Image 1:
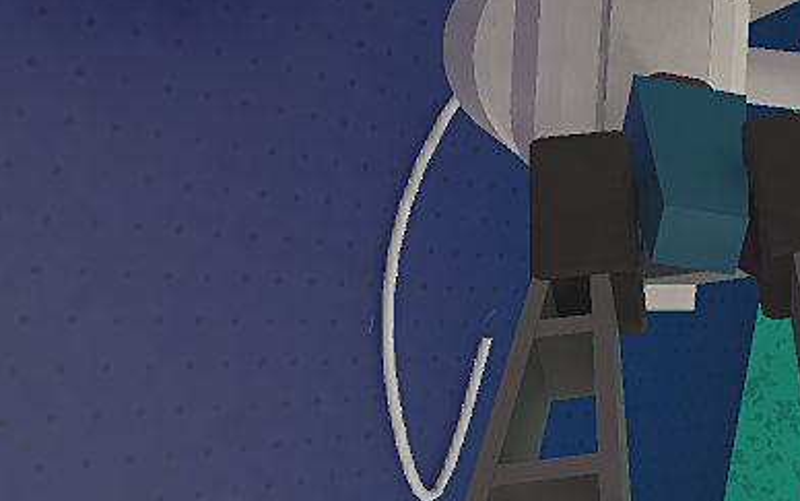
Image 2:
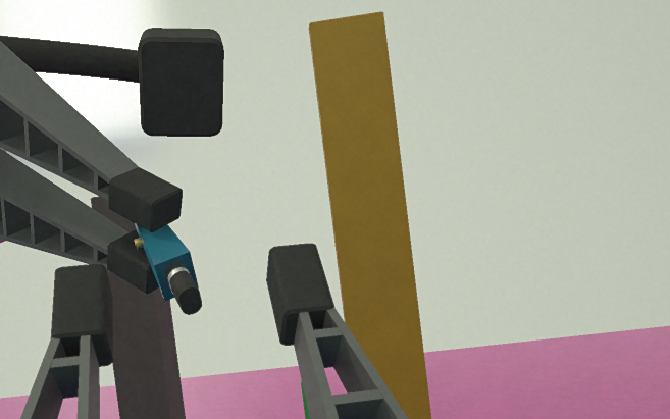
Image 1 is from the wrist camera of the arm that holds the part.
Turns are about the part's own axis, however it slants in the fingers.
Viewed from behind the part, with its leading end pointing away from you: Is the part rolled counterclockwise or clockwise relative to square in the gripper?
Clockwise
